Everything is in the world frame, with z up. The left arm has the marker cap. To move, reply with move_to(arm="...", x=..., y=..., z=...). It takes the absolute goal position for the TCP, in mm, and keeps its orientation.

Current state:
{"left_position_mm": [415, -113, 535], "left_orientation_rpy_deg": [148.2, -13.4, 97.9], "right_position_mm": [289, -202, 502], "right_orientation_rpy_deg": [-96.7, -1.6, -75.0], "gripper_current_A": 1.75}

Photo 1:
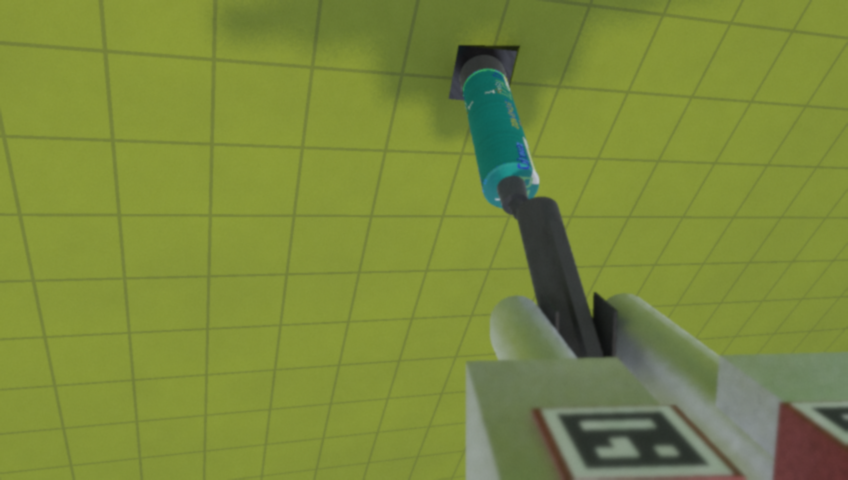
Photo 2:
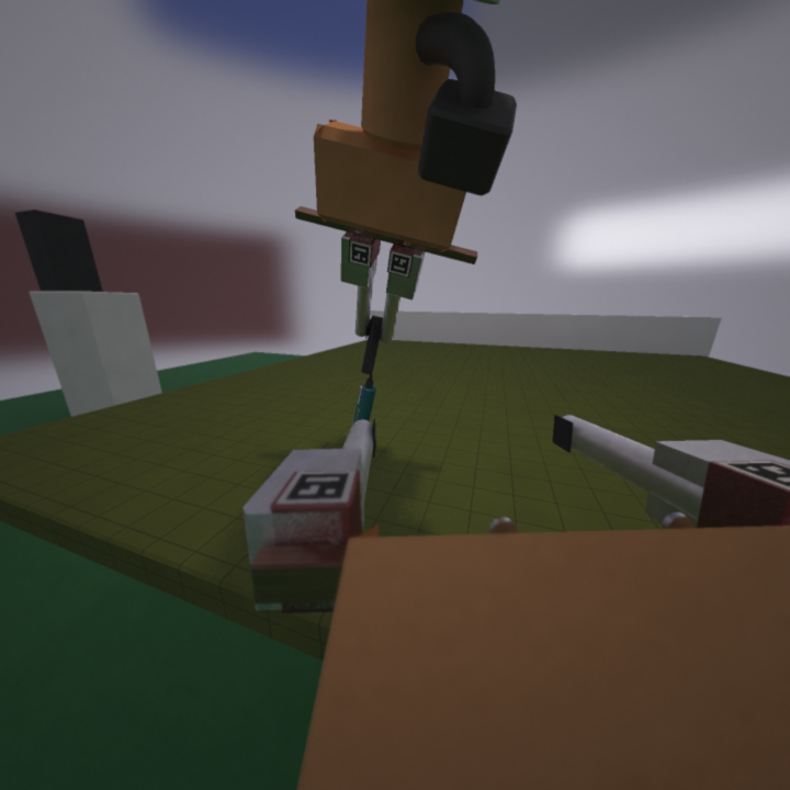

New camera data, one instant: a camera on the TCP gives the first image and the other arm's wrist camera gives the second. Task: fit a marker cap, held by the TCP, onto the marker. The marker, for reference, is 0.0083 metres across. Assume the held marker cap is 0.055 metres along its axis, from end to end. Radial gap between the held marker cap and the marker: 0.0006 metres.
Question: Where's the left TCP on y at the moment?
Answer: -113 mm
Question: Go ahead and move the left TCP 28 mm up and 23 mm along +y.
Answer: move_to(arm="left", x=415, y=-90, z=563)
